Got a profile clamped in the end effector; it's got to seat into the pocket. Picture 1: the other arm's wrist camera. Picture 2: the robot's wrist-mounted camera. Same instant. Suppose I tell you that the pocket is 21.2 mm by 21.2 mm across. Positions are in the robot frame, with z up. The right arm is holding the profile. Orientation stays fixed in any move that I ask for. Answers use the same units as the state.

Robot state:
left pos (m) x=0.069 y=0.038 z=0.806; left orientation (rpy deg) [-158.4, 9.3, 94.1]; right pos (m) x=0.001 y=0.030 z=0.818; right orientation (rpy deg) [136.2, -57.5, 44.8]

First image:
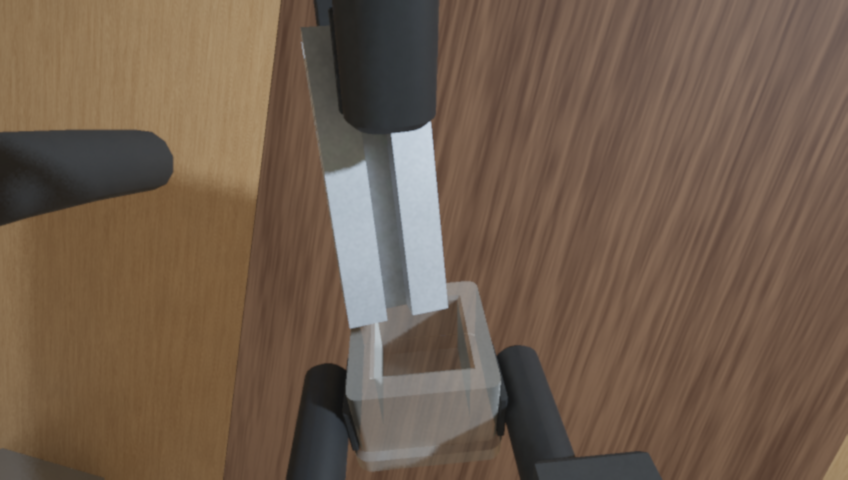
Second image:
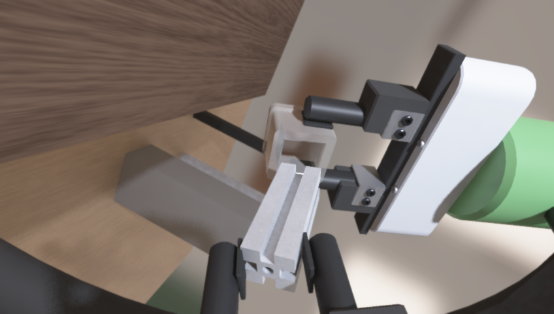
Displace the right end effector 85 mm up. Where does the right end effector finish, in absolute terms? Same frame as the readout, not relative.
x=0.001 y=0.030 z=0.903
